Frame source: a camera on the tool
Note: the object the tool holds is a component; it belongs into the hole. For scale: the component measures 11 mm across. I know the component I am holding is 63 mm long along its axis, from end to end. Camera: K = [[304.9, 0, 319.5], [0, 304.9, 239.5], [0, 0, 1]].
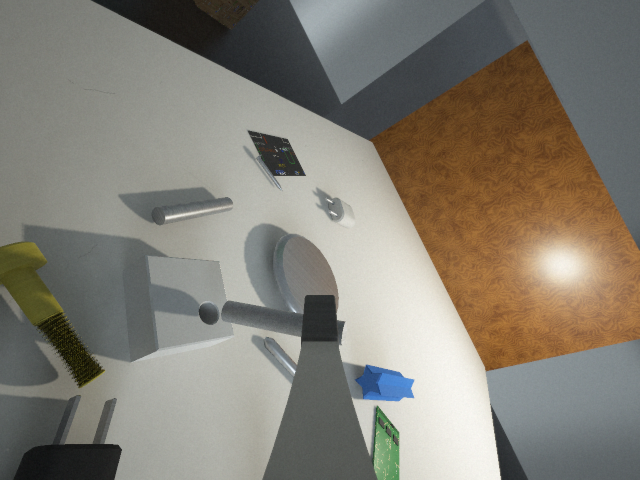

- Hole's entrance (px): (209, 312)
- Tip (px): (227, 311)
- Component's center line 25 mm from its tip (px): (270, 319)
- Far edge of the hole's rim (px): (217, 309)
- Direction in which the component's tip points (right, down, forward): [-0.95, -0.10, 0.28]
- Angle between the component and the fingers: 72°
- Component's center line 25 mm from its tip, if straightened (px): (261, 295)
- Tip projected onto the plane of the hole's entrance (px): (215, 316)
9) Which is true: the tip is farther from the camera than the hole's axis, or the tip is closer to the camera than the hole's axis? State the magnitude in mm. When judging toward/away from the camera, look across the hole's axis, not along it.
2.7 mm farther
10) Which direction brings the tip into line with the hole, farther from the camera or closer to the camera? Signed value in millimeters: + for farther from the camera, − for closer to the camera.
-2.7
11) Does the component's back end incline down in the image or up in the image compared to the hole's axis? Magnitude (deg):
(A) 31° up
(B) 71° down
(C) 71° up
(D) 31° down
D
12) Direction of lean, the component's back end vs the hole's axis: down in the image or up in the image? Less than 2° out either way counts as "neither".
Down
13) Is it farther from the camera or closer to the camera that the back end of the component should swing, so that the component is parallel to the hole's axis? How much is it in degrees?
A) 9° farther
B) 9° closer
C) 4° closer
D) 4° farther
B
